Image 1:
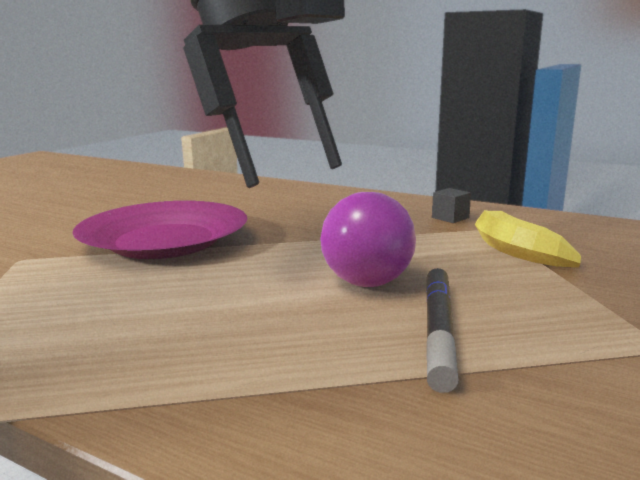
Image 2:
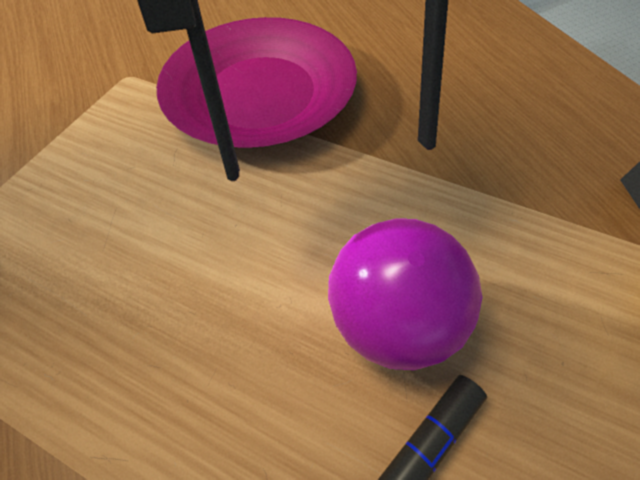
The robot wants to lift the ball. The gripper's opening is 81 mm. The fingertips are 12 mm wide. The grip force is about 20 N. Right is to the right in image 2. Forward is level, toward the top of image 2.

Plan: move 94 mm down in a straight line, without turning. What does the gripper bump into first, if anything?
The table
